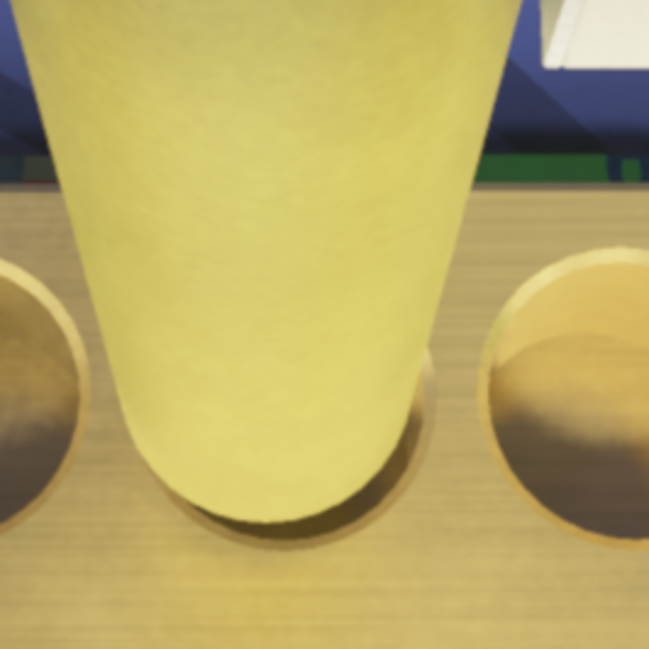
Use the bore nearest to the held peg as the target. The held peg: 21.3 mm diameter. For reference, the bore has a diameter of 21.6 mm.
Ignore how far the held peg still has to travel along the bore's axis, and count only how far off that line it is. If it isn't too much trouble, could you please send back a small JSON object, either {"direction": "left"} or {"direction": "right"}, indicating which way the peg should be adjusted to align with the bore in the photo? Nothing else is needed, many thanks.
{"direction": "right"}
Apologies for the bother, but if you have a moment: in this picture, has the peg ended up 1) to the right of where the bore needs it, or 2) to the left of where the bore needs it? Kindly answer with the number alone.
2
